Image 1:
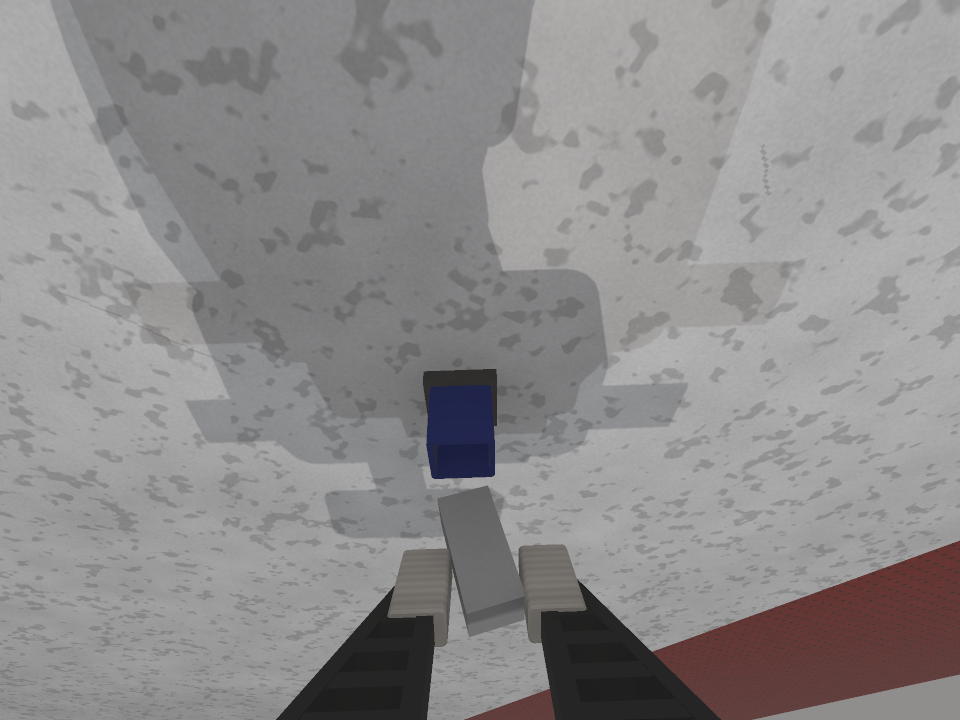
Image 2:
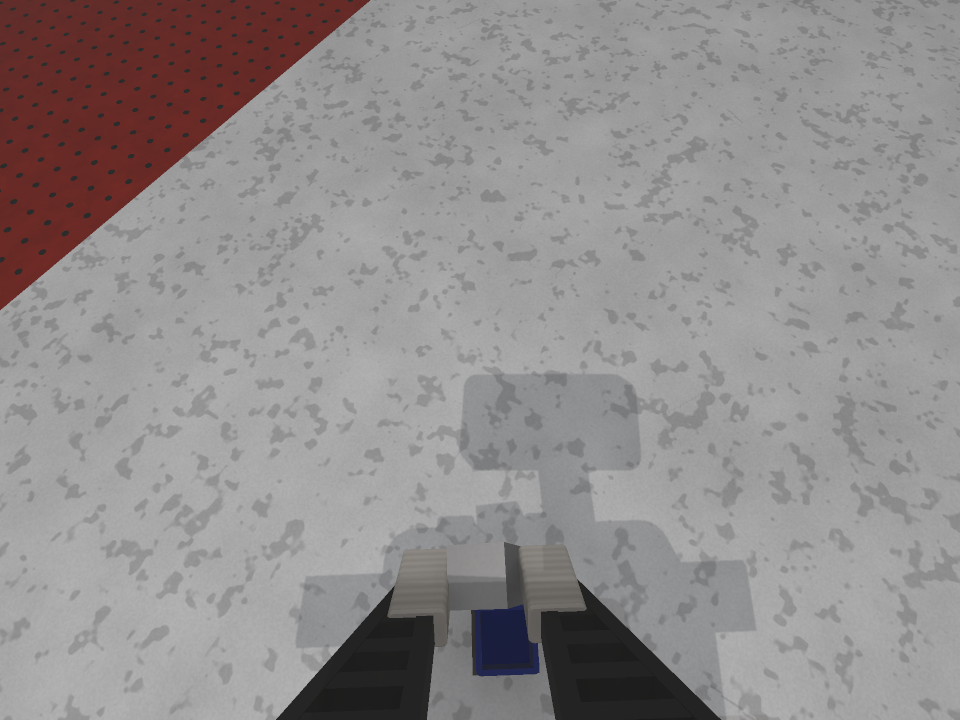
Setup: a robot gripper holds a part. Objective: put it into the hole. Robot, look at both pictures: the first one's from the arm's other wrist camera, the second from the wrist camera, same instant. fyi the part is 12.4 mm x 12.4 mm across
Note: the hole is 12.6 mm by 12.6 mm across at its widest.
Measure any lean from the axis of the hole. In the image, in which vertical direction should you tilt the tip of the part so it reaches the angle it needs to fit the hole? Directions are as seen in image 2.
Down
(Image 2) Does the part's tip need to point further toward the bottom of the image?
Yes
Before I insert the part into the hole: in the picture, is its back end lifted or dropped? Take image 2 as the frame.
Dropped
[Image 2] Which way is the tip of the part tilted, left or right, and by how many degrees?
Right, 14 degrees
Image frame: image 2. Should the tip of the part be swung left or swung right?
It should be swung left.
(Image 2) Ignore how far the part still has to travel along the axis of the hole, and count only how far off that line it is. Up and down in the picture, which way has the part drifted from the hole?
Up
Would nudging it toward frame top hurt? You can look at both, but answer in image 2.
Yes
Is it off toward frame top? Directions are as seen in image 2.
Yes
